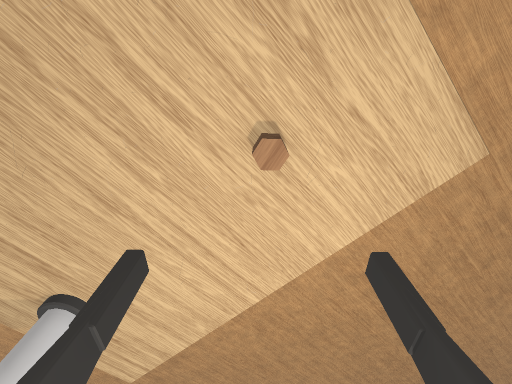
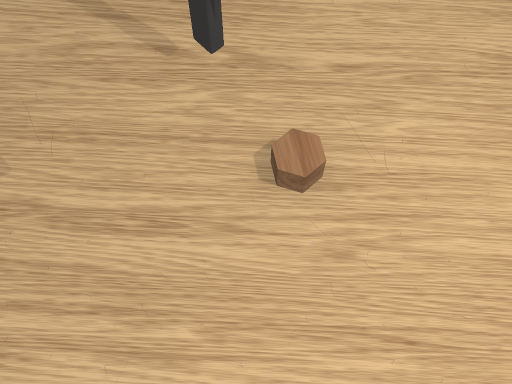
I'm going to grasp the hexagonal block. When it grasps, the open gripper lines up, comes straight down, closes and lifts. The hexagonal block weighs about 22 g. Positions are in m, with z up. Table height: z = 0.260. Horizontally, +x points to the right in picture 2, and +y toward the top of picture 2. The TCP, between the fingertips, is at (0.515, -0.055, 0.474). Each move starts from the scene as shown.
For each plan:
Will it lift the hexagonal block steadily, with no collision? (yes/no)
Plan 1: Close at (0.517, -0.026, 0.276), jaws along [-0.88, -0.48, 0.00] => no
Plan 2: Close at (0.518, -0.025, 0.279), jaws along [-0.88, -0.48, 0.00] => no
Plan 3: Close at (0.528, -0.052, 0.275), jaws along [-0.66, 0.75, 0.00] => yes
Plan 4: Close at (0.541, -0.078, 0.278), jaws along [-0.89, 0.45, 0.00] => no
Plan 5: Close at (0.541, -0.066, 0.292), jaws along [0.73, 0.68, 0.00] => no
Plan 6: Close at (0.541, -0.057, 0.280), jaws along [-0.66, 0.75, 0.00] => yes
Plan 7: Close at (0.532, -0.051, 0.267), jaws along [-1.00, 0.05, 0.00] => yes
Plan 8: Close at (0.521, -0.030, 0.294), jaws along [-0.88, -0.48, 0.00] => no
